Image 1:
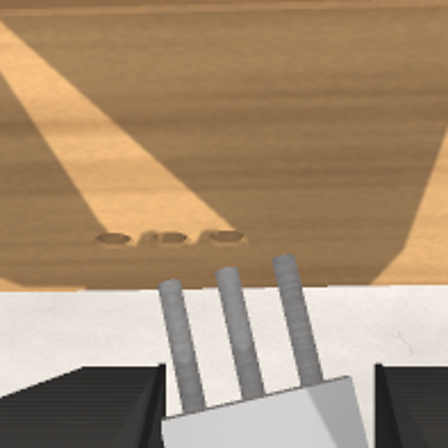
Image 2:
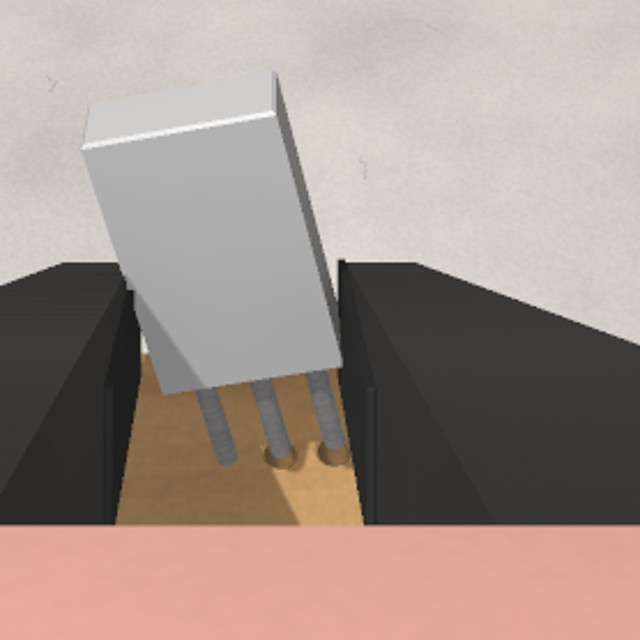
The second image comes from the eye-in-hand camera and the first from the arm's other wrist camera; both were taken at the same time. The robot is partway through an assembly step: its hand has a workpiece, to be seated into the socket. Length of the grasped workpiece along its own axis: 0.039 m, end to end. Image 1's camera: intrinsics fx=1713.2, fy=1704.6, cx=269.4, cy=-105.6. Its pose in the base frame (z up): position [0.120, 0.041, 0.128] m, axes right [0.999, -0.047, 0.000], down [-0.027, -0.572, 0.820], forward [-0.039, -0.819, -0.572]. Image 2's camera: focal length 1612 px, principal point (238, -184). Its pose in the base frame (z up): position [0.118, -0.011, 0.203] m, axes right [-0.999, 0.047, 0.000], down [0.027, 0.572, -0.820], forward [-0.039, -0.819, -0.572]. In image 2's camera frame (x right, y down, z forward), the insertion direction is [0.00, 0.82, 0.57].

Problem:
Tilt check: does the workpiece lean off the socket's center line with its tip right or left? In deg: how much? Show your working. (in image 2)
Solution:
Tip at (280, 449)
30 mm back along its center line: (205, 196)
If it were straight, that would be at (286, 230)
The difference has a component of 84.4 px left
At about 12.01 px/mm, that's 84.4 / 12.01 = 7.0 mm
Its rear end leans asin(7.0 / 30) = 13° that way, so its tip points right
Answer: Right, 13°

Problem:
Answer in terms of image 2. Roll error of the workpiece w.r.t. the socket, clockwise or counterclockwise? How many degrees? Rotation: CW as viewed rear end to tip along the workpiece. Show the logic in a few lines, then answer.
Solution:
Across its tip, its midline runs from (217, 458) to (344, 439)
Matched to the socket, that would run from (217, 461) to (344, 436)
So it's rolled about 3° clockwise
Answer: Clockwise, 3°

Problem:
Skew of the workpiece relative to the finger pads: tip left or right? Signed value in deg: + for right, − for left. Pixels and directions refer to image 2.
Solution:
13

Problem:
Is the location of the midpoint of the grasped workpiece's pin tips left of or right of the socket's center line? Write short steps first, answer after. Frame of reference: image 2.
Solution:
Tip at (280, 449), socket at (333, 450)
Gap along the axis ≈ 3.9 mm
Pushed straight in, it lands at (280, 473)
Its miss has a component of 52.2 px left
Scale that way ≈ 10.6 px/mm
Offset = 52.2 / 10.6 = 4.9 mm
Answer: Left

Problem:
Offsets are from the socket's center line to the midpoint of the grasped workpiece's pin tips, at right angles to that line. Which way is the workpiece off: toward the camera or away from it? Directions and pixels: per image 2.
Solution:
Toward the camera, 2.9 mm.

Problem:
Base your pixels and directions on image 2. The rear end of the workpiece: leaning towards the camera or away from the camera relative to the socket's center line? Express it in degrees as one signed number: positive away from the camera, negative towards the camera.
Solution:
8
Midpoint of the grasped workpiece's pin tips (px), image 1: (226, 270)
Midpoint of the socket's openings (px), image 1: (170, 239)
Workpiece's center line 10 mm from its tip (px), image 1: (251, 384)
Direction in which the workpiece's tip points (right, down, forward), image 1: [-0.22, -0.88, 0.42]
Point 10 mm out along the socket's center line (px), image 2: (337, 385)
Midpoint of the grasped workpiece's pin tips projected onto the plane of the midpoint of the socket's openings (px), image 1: (226, 228)
